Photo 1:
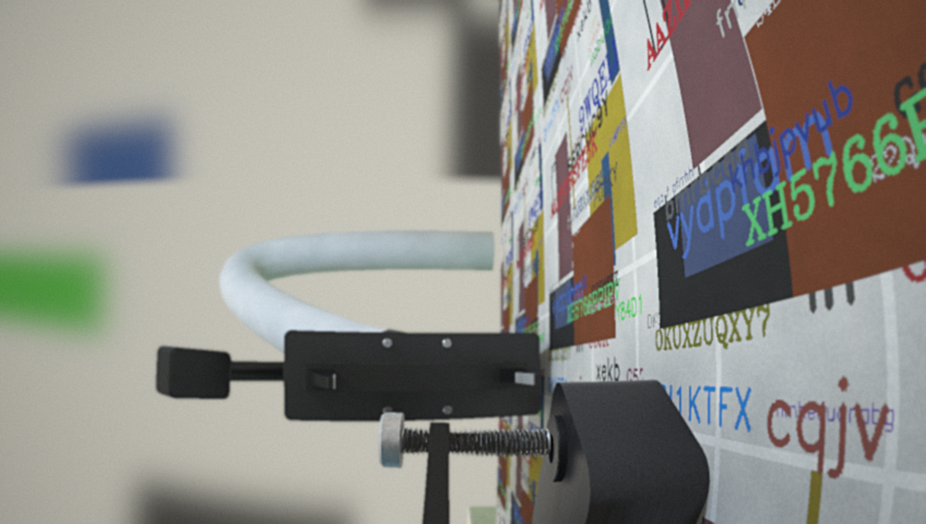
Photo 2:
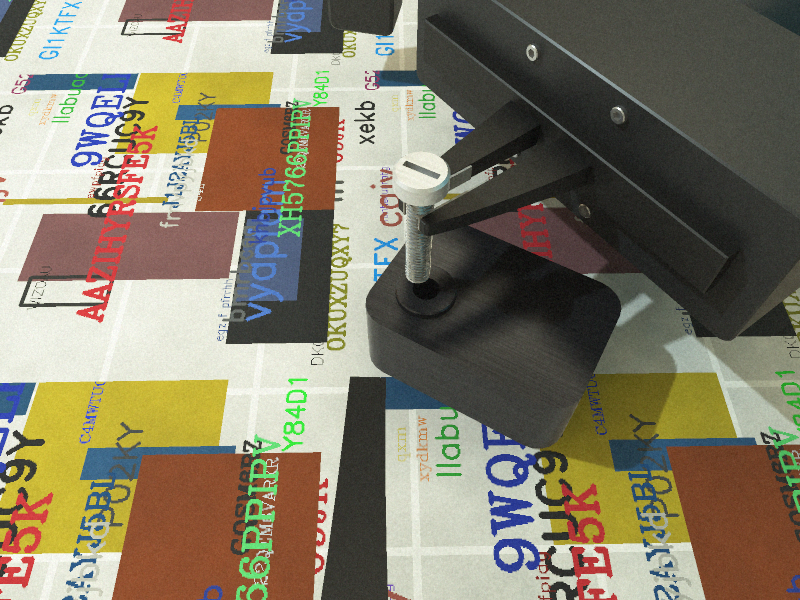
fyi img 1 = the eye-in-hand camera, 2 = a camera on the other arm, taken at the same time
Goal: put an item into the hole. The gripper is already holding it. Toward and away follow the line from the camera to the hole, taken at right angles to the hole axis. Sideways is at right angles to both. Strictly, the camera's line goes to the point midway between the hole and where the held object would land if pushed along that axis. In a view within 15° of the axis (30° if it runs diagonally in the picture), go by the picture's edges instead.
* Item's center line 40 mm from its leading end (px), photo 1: [400, 440]
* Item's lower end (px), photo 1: [547, 442]
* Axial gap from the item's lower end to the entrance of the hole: 0.18 cm
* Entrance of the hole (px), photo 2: [426, 288]
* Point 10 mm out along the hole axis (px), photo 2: [427, 269]
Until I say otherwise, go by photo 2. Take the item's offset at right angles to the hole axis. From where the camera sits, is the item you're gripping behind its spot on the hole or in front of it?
Behind
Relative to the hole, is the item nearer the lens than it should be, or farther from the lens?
Farther
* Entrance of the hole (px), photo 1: [551, 448]
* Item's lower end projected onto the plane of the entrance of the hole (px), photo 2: [417, 277]
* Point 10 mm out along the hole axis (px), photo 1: [516, 449]
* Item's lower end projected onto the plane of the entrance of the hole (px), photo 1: [554, 442]
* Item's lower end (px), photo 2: [417, 274]
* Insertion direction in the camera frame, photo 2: [0.00, 0.56, 0.83]
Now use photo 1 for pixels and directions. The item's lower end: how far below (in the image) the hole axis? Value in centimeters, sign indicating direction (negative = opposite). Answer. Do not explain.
-0.19
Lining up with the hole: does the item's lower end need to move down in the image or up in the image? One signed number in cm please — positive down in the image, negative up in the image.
0.19
